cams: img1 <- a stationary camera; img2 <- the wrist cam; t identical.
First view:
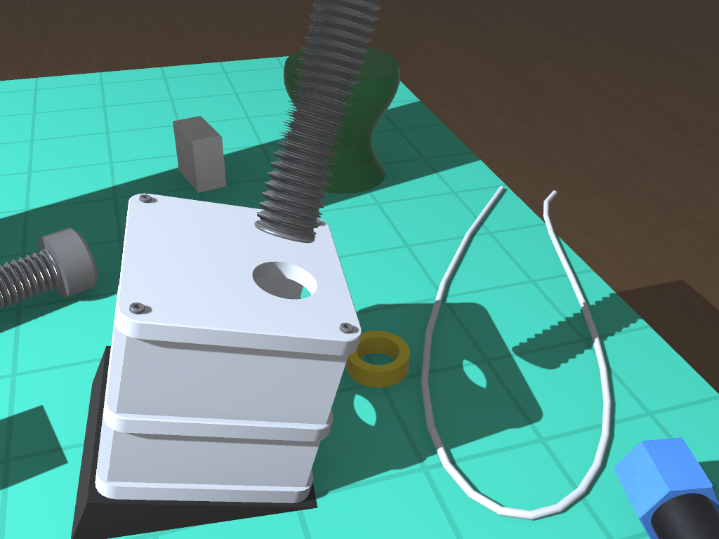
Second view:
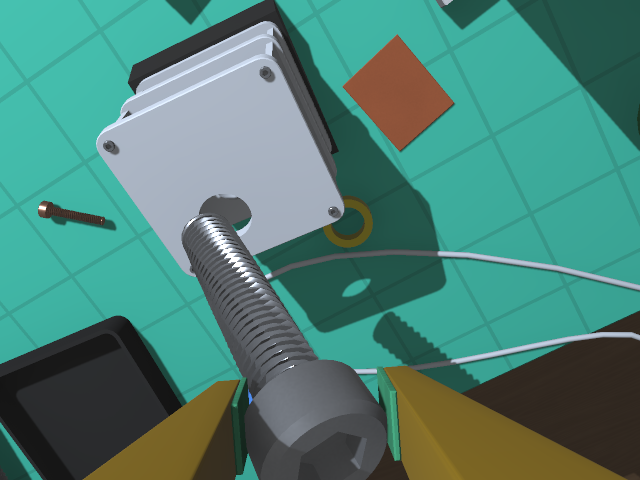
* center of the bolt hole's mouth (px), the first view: (285, 279)
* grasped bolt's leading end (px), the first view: (284, 234)
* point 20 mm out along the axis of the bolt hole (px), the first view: (298, 227)
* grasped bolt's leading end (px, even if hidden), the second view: (206, 235)
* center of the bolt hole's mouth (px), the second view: (225, 217)
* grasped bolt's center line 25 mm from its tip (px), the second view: (224, 267)
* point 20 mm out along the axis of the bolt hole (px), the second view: (221, 242)
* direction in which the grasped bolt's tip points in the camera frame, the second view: [-0.41, -0.45, 0.80]
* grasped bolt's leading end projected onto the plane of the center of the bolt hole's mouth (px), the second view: (212, 211)
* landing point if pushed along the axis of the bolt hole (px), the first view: (271, 284)
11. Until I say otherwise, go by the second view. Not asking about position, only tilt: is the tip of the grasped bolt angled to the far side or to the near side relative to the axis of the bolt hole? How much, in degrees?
7.5 degrees to the far side
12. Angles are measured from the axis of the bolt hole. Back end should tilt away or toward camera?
away
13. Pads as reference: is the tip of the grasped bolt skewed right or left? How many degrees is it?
20.3 degrees left
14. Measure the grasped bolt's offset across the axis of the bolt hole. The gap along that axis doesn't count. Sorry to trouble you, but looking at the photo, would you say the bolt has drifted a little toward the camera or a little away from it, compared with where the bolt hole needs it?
toward
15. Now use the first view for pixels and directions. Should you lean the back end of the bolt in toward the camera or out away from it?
toward
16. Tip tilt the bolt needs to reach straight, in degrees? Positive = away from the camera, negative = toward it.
+20.4°
